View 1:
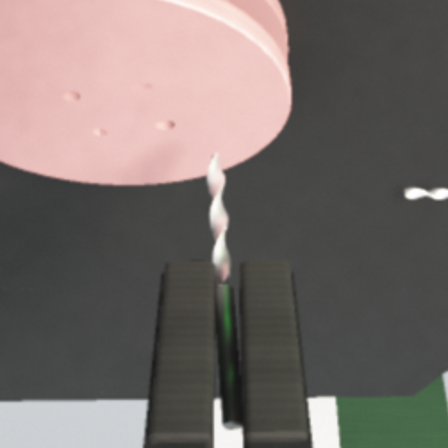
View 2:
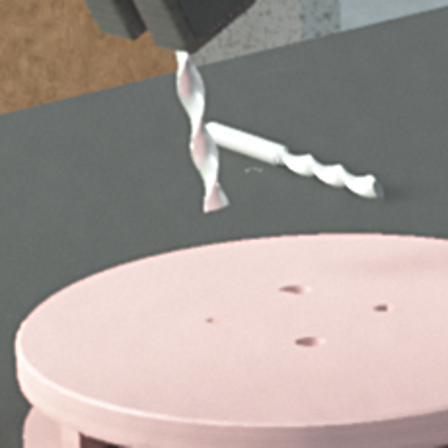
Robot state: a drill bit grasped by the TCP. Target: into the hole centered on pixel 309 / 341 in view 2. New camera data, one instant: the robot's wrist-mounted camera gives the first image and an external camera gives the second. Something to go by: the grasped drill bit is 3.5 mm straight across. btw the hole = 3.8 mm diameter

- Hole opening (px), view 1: (71, 95)
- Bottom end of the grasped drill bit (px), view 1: (214, 158)
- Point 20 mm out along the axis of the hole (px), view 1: (57, 188)
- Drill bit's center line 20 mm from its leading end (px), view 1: (221, 249)
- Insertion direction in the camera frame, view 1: [-0.01, -0.83, 0.56]
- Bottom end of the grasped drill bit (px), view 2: (216, 207)
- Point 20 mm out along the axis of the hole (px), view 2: (299, 187)
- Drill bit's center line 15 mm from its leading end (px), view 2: (193, 100)
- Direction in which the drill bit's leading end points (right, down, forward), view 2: [0.22, 0.97, 0.14]
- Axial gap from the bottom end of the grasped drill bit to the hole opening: 0.0101 m
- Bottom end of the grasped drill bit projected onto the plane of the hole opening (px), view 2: (221, 279)
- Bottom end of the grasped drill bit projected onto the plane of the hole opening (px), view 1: (215, 115)
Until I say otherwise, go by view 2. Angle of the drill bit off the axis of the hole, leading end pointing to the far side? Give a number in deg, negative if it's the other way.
1
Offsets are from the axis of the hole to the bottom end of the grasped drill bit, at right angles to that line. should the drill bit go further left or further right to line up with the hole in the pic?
further right
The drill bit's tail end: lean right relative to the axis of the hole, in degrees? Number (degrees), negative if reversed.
-8
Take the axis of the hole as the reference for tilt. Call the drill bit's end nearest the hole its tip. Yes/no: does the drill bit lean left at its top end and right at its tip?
yes
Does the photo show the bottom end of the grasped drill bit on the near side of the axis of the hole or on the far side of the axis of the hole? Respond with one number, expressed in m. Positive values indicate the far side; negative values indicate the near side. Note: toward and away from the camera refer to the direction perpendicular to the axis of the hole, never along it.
0.0276
